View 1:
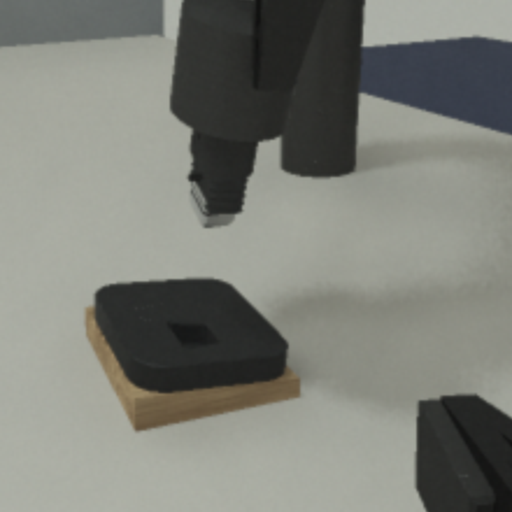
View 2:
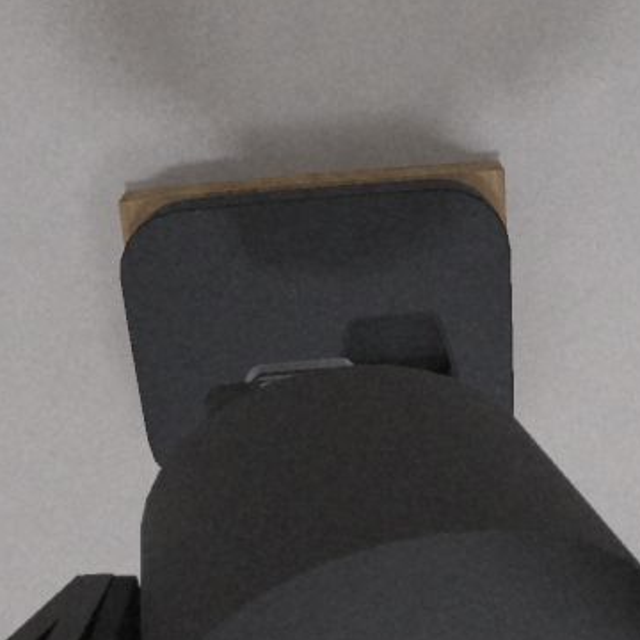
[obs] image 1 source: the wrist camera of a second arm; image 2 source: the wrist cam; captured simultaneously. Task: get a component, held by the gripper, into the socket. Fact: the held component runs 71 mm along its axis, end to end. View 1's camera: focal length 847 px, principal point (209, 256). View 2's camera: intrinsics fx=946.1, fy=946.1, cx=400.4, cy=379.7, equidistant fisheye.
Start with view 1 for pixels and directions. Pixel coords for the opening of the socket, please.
(195, 332)

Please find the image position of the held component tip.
(211, 215)

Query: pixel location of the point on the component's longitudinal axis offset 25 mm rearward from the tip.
(222, 150)

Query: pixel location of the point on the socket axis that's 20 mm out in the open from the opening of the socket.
(199, 279)

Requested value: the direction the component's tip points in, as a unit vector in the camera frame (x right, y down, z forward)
[-0.14, 0.85, 0.50]

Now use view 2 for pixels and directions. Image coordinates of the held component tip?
(300, 398)

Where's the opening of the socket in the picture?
(395, 353)

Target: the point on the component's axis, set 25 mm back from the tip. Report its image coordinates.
(330, 477)

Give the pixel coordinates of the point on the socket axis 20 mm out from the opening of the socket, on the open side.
(401, 396)

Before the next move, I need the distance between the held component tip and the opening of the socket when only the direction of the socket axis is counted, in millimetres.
37

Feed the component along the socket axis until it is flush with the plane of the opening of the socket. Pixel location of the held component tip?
(309, 315)

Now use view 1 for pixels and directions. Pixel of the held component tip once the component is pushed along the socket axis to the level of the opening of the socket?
(203, 313)

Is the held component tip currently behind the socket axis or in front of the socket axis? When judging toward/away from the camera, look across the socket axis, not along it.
behind

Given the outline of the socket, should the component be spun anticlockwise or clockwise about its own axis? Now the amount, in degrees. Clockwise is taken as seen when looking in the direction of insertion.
4° anticlockwise

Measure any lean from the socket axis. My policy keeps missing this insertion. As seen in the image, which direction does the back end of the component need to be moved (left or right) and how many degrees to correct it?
Left, 4 degrees

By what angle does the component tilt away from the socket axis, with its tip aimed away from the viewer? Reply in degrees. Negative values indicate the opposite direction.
+10

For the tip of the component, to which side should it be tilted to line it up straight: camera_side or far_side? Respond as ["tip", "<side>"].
["tip", "camera_side"]

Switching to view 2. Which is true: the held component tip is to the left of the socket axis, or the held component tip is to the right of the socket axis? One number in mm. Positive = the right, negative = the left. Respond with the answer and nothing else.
-15

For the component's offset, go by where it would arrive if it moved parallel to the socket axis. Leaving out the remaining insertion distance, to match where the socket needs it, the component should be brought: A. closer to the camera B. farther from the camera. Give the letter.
B

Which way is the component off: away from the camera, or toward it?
toward
